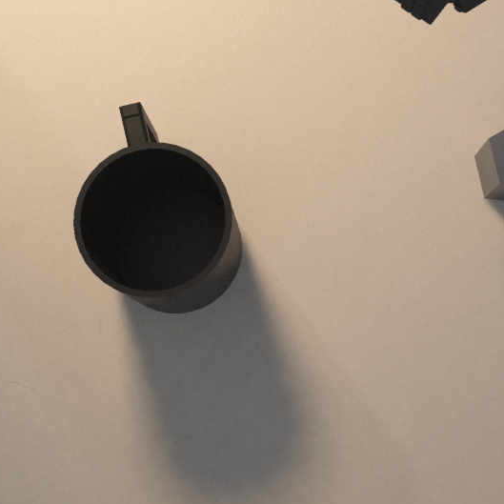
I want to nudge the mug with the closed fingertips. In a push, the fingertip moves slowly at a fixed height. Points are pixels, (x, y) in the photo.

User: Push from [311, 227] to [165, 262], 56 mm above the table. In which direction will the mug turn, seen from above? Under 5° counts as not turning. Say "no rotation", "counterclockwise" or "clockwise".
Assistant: clockwise
